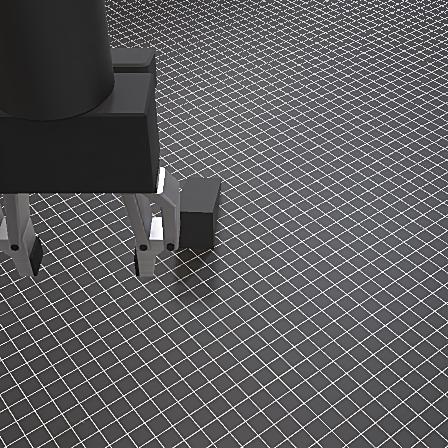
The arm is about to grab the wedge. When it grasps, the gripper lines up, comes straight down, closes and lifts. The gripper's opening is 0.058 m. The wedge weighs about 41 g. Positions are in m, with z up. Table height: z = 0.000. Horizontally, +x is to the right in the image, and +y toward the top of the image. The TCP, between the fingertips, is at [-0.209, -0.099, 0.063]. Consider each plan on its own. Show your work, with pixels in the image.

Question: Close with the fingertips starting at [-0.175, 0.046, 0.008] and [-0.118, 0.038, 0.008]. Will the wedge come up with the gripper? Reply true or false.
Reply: Open fingertips: [167, 186] and [239, 191]
Their height above the table: 0.008 m
Way in: clear.
The fingers overlap it by 0.008 m from their tips.
Width at the pads: 0.028 m
Once gripped, the pads press on it about 5° from head-on.
Weight: about 41 g
Center of mass: [198, 210], 0.031 m horizontally from the middle of where it's gripped
The pads can hold that.
Answer: true

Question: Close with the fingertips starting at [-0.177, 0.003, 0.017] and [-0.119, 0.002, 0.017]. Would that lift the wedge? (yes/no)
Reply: Open fingertips: [160, 211] and [238, 211]
Their height above the table: 0.017 m
Way in: clear.
The fingers overlap it by 0.014 m from their tips.
Width at the pads: 0.028 m
Once gripped, the pads press on it head-on.
Weight: about 41 g
Center of mass: [198, 210], 0.008 m horizontally from the middle of where it's gripped
The pads can hold that.
Answer: yes

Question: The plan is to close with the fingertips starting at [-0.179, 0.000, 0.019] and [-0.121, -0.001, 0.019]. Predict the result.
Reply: Open fingertips: [157, 212] and [235, 212]
Their height above the table: 0.019 m
Way in: clear.
The fingers overlap it by 0.014 m from their tips.
Width at the pads: 0.028 m
Once gripped, the pads press on it head-on.
Weight: about 41 g
Center of mass: [198, 210], 0.011 m horizontally from the middle of where it's gripped
The pads can hold that.
Answer: It's held firmly, and lifts cleanly.
